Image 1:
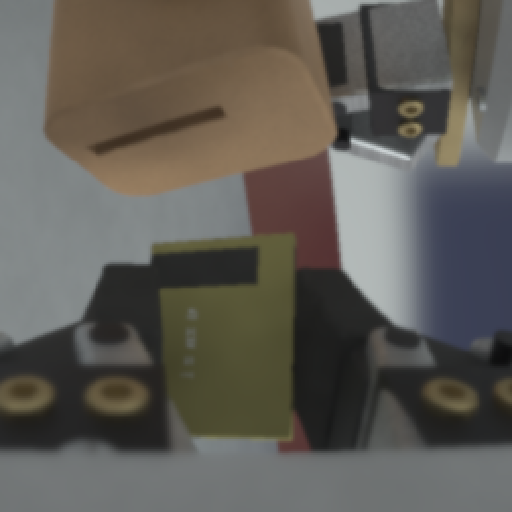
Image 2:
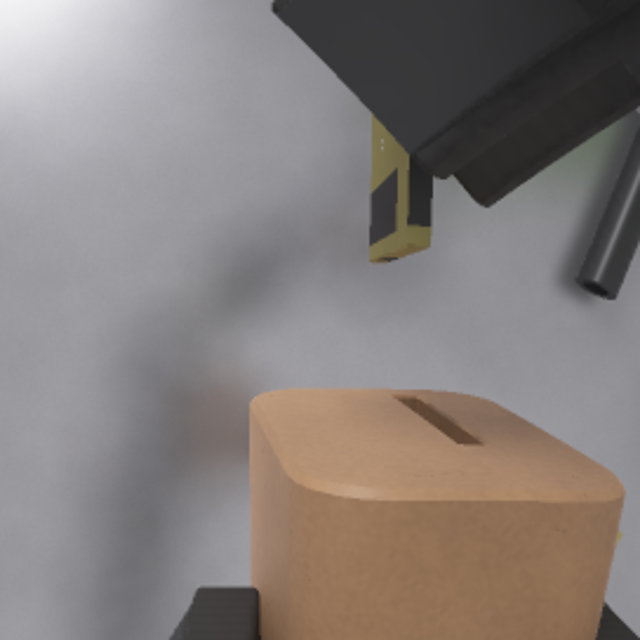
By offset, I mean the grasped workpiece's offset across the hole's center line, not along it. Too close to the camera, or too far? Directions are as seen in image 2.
Too close.

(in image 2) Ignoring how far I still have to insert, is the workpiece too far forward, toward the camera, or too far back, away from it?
It's too far forward.

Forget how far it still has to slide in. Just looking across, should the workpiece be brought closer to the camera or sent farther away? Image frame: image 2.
farther away

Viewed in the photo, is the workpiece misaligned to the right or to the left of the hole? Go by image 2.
Left

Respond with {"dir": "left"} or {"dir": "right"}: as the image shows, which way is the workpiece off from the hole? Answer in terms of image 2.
{"dir": "left"}

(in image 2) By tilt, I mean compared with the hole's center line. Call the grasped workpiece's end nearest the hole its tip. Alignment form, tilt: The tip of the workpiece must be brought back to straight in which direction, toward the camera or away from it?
The tip must be brought back 5° away from the camera.
